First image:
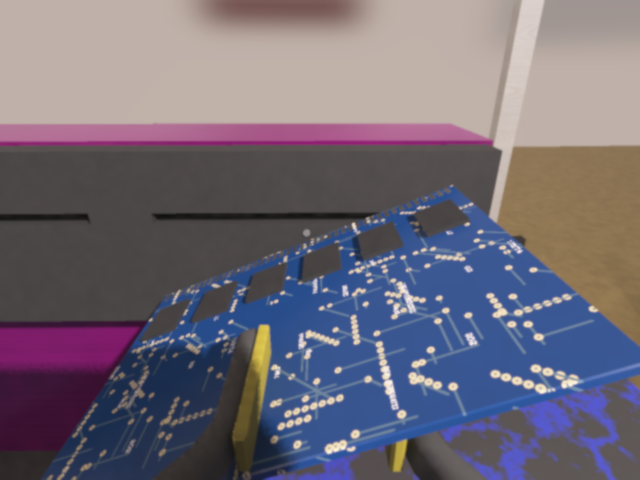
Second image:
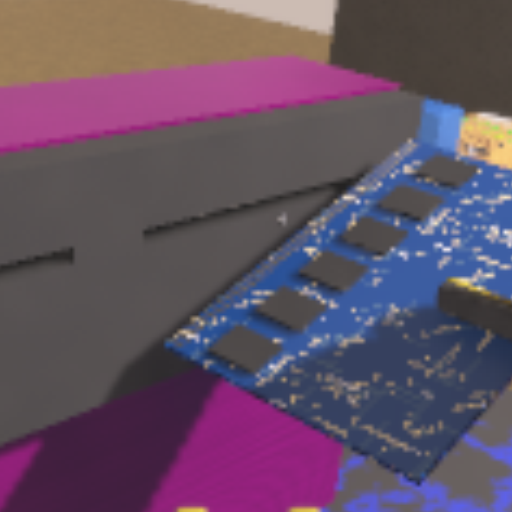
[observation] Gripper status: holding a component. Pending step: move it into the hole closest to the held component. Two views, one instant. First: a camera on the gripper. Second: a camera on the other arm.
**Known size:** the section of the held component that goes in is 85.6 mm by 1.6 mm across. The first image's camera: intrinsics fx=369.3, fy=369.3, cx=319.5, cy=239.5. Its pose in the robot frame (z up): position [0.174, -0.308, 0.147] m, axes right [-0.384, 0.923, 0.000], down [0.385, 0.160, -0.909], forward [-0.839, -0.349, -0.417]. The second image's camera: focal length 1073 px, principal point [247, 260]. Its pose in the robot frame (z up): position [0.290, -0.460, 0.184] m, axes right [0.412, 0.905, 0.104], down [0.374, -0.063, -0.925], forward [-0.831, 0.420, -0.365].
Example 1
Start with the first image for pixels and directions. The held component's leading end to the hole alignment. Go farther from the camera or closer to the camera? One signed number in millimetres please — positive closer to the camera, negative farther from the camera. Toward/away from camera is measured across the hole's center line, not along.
6
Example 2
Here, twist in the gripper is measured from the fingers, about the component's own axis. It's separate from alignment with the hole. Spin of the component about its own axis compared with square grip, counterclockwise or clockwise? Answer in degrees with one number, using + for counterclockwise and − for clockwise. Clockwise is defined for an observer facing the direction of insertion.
23
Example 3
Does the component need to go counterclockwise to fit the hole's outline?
No
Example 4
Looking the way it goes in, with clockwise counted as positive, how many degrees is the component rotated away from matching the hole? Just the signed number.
-23
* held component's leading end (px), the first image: [300, 246]
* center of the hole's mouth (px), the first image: [306, 218]
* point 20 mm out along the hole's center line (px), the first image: [304, 249]
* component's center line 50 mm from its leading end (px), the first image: [285, 388]
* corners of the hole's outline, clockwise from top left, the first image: [152, 213], [458, 211], [456, 222], [154, 224]
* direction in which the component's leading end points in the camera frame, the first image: [0.00, -0.42, 0.91]
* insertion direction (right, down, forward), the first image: [-0.01, -0.42, 0.91]
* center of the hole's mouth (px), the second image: [285, 200]
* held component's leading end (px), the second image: [298, 234]
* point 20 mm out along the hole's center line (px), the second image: [355, 227]
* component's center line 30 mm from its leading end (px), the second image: [408, 278]
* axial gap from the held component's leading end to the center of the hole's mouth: 6 mm
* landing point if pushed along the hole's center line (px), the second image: [277, 226]
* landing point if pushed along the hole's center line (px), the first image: [301, 236]
